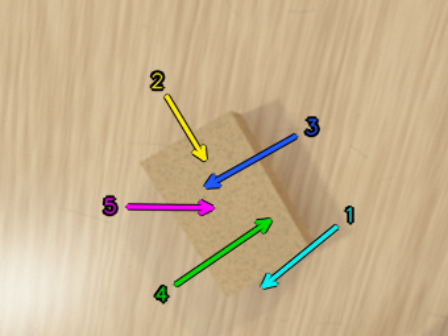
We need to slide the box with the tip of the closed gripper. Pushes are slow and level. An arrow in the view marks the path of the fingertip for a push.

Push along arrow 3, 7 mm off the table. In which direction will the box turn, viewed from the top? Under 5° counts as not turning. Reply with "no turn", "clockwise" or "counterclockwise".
counterclockwise
